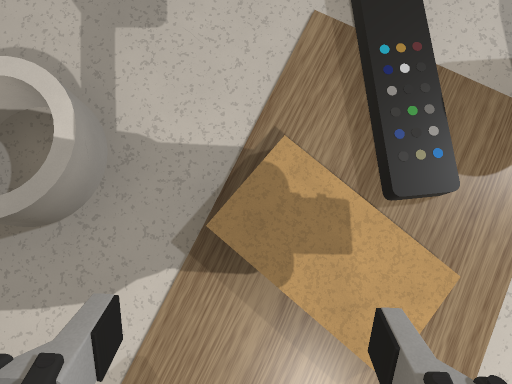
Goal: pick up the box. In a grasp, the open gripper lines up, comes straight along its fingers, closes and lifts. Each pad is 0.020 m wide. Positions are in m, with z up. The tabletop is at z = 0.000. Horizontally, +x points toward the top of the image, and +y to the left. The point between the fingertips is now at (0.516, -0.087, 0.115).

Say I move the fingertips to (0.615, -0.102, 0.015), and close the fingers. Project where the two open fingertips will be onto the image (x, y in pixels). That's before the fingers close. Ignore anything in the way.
(204, 142) and (337, 149)

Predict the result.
It slips out as the fingers close.
